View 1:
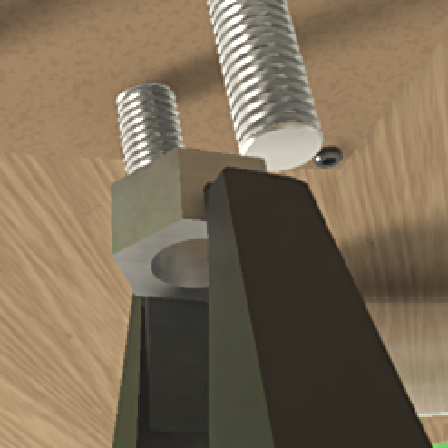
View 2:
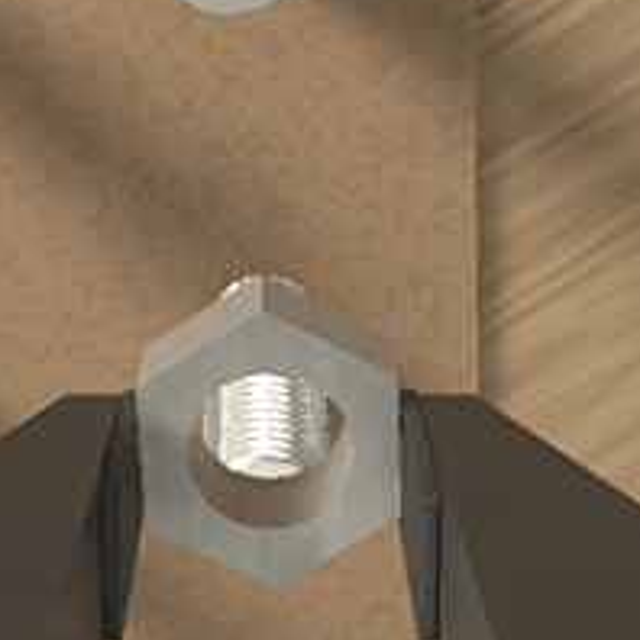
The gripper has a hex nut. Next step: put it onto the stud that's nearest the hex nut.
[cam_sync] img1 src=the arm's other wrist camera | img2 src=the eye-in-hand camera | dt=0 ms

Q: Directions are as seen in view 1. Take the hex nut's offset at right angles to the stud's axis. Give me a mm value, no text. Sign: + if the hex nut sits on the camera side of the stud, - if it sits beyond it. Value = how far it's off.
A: 6.3
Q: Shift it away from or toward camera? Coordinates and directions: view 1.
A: Away
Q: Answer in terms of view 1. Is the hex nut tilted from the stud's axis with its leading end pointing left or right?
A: Right
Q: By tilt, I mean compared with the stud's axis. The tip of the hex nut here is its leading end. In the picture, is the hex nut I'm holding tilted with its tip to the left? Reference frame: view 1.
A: No
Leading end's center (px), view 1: [195, 192]
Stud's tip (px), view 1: [282, 150]
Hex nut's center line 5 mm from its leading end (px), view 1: [199, 233]
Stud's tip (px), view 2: [265, 516]
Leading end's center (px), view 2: [269, 405]
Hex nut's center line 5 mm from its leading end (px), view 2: [269, 432]
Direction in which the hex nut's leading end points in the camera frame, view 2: [0.00, -0.24, 0.97]
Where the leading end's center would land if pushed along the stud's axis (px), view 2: [269, 364]
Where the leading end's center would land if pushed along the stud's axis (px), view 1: [186, 139]
